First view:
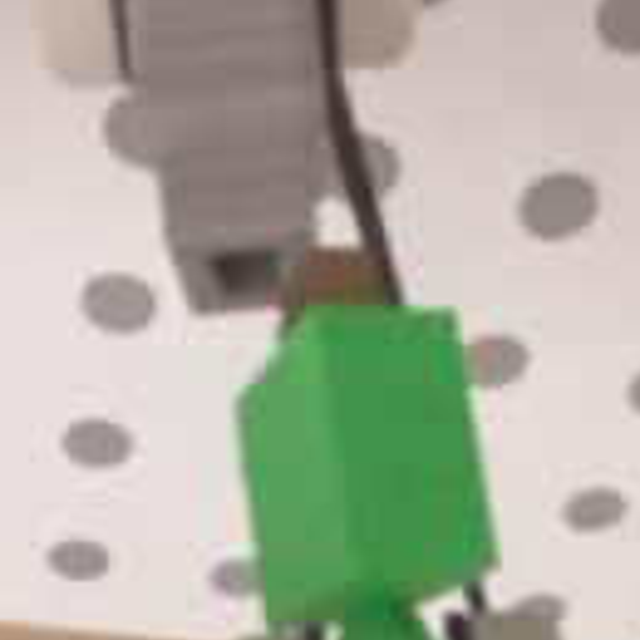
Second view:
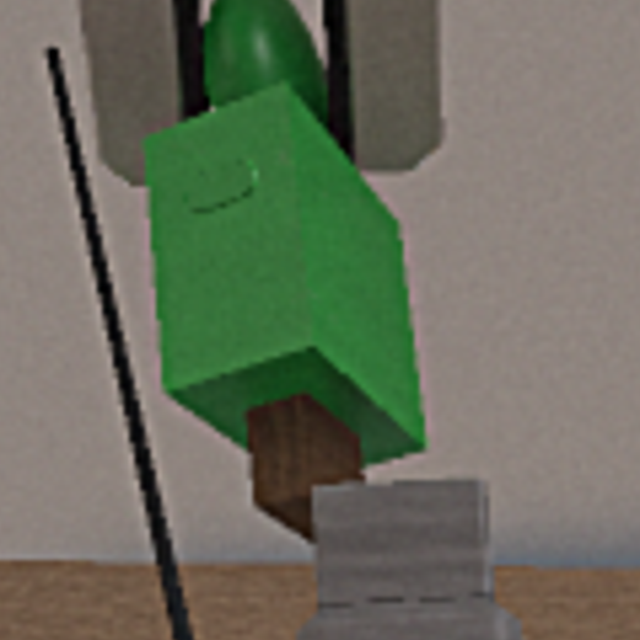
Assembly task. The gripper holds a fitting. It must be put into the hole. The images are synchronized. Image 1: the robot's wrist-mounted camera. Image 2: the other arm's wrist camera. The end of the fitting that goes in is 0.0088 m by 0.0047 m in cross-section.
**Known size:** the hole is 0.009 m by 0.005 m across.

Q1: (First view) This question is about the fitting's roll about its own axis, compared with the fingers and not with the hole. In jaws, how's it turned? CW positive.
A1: +24°
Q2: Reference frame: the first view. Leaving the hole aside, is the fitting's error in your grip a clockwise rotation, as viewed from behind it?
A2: Yes
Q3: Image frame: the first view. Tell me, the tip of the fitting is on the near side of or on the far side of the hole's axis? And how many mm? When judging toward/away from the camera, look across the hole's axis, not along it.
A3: 0.8 mm to the near side
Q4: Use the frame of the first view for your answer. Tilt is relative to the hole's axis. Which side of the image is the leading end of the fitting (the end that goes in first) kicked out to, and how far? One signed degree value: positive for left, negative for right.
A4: 3°
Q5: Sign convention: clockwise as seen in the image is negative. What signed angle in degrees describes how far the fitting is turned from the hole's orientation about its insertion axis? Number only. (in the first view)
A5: -24
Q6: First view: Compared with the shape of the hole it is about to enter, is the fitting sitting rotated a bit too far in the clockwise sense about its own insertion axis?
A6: Yes
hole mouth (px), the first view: (250, 276)
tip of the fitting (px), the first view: (323, 270)
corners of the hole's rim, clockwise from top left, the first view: (210, 256), (276, 249), (286, 295), (225, 301)
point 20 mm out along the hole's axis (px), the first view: (271, 523)
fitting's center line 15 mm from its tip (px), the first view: (352, 453)
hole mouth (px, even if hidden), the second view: (398, 522)
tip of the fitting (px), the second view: (313, 519)
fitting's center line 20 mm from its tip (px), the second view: (287, 262)
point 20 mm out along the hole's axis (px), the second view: (382, 265)
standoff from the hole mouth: 0.4 mm
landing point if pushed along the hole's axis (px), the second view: (314, 523)
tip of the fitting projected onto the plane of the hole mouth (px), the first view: (323, 266)
